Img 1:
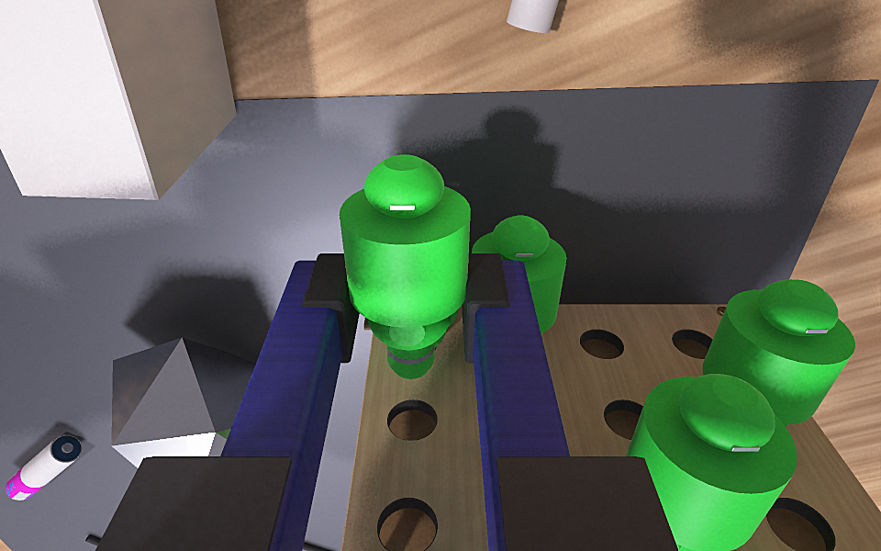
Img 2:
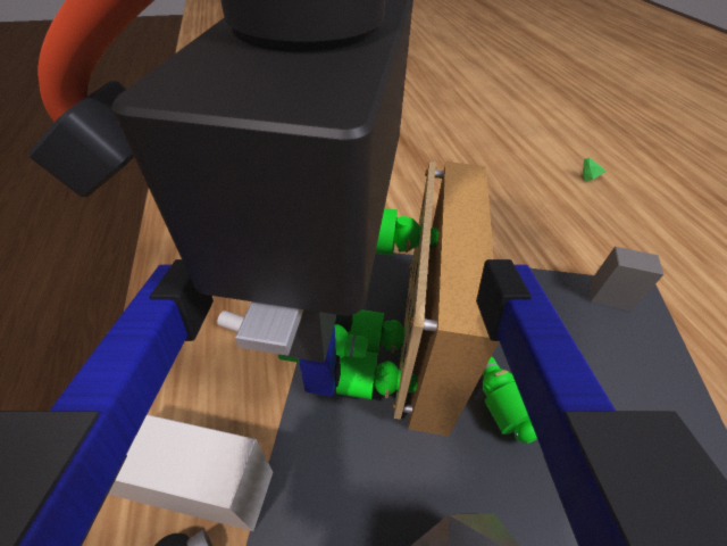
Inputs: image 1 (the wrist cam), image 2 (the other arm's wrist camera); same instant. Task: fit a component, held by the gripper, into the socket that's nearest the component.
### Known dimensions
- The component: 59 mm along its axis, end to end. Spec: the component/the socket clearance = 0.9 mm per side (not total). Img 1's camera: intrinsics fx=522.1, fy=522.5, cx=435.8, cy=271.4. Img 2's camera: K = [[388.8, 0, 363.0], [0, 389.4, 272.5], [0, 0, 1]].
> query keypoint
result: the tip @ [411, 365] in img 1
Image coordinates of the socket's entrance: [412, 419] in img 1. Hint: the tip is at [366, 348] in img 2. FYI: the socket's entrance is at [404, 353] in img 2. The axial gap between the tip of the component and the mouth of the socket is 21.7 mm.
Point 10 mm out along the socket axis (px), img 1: [411, 396]
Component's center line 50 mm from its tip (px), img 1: [404, 200]
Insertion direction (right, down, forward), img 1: [0.00, 0.81, 0.58]
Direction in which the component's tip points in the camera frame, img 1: [0.00, 0.81, 0.58]
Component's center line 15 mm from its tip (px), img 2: [341, 343]
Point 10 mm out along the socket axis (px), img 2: [387, 351]
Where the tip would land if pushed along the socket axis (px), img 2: [404, 354]
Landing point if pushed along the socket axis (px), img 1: [413, 417]
